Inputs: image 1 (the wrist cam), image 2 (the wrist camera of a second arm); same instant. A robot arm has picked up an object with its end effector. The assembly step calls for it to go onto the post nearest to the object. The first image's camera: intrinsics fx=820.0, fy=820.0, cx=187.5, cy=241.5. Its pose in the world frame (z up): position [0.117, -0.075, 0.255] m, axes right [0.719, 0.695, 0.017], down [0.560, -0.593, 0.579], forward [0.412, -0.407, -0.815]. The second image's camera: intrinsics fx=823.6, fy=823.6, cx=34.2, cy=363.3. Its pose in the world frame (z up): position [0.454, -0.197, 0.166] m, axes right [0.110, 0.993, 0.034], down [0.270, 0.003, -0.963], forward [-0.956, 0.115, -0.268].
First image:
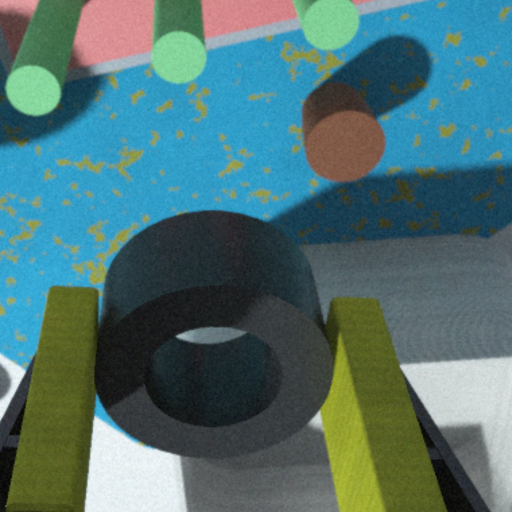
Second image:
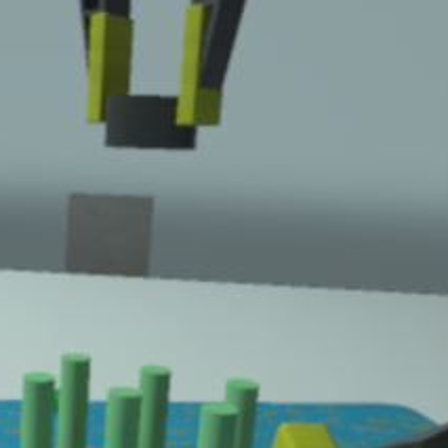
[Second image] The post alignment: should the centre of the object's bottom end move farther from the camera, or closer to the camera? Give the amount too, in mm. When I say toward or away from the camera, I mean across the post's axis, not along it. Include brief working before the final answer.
The second image: leading end at (149, 148), post at (125, 391)
The first image: leading end at (209, 297), post at (178, 57)
Let g be the gap along the axis, d the offset away from the second image's camera, and s the offset to the right in the second image
s ≈ 2.9 mm
In the second image it looks 82.3 mm out along the axis: 0.96 g + 0.3 d = 82.3
In the first image it looks 34.0 mm out along the axis: 0.39 g - 0.79 d - 0.48 s = 34.0
Solving: g = 86.4 mm, d = -2.1 mm
=> farther, 2.1 mm
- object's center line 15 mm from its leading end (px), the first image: (213, 371)
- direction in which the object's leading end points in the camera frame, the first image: [-0.02, -0.58, 0.82]
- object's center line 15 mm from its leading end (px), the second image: (153, 102)
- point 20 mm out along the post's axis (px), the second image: (128, 339)
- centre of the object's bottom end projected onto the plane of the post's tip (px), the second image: (132, 394)
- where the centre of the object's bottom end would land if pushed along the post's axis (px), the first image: (194, 59)
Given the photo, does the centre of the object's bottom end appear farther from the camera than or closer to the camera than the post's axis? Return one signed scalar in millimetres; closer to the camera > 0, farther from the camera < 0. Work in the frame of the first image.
-0.6
